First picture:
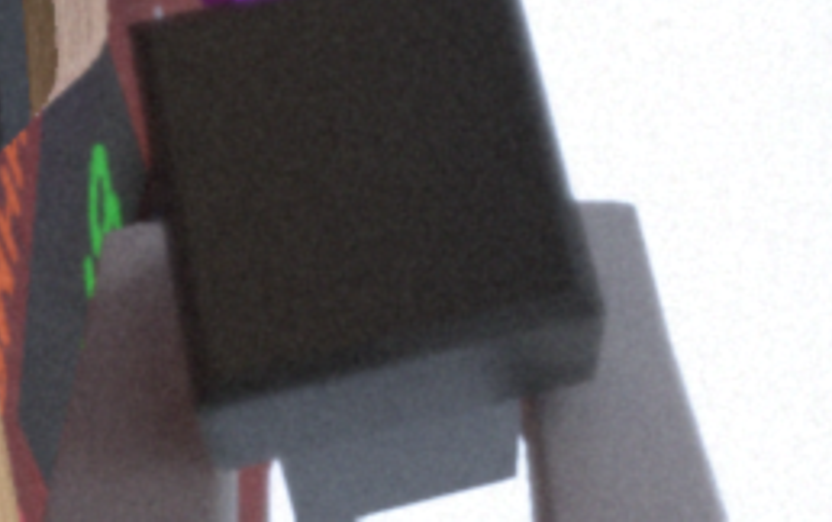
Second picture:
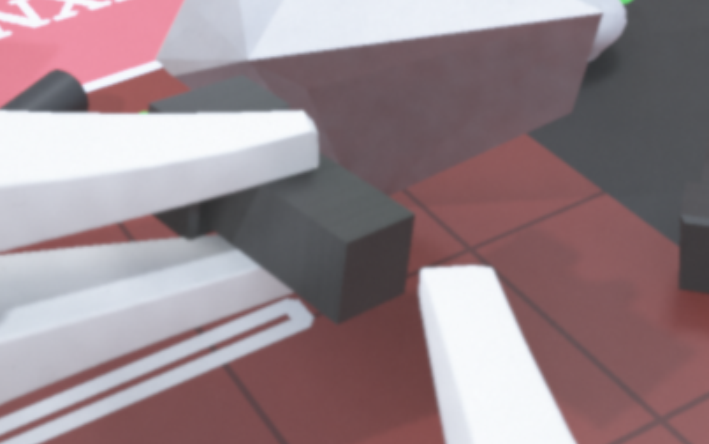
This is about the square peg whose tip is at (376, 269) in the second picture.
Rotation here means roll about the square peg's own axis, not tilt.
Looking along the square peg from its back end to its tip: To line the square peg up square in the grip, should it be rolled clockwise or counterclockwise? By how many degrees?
10° clockwise
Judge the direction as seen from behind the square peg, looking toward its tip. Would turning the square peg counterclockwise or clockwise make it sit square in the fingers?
Clockwise
